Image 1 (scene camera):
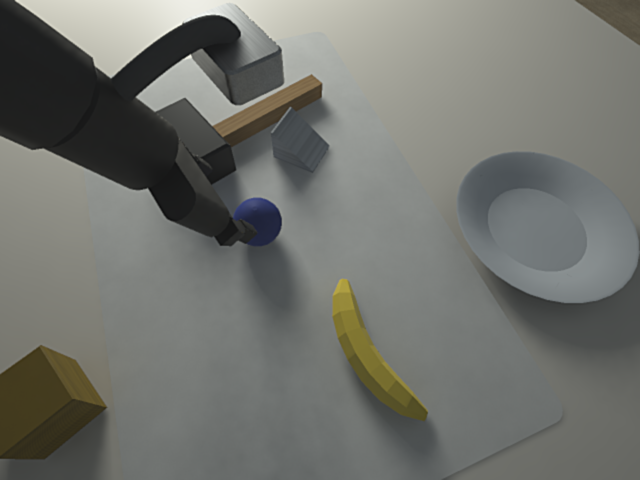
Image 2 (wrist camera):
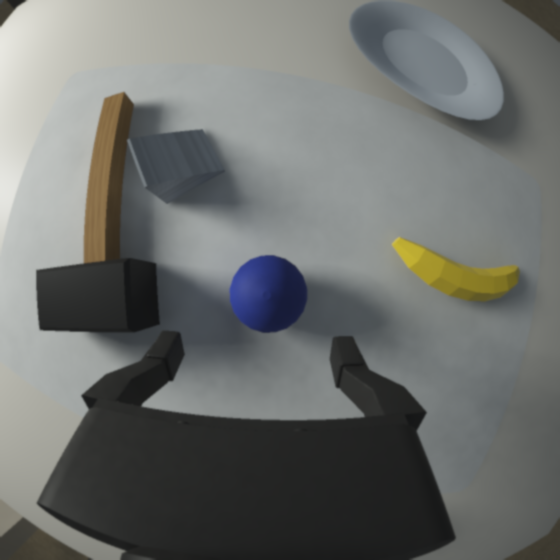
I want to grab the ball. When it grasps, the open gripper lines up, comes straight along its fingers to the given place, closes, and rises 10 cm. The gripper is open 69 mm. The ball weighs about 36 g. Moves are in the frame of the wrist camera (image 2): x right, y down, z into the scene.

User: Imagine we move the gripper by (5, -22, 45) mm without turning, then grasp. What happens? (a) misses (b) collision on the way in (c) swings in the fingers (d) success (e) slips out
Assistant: d

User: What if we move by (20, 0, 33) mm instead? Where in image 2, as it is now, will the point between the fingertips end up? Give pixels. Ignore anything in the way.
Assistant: (296, 333)

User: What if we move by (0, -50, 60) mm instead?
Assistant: (263, 251)

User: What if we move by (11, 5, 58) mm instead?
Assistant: (280, 334)

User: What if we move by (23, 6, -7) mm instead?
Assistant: (307, 364)

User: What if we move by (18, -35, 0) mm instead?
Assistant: (294, 270)

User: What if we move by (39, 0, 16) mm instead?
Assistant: (334, 339)

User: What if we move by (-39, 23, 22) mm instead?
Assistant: (190, 375)

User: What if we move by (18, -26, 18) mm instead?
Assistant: (293, 288)
